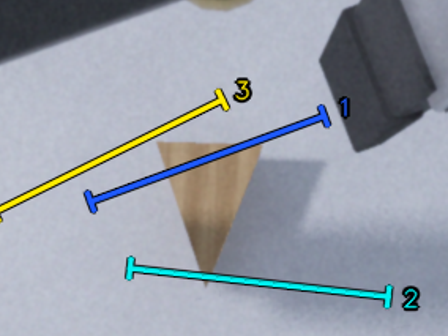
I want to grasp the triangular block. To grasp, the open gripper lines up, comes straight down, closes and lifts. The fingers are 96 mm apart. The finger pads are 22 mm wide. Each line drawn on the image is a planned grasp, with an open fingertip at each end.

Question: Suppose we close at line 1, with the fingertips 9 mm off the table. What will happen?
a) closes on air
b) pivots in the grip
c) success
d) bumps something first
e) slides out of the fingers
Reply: c
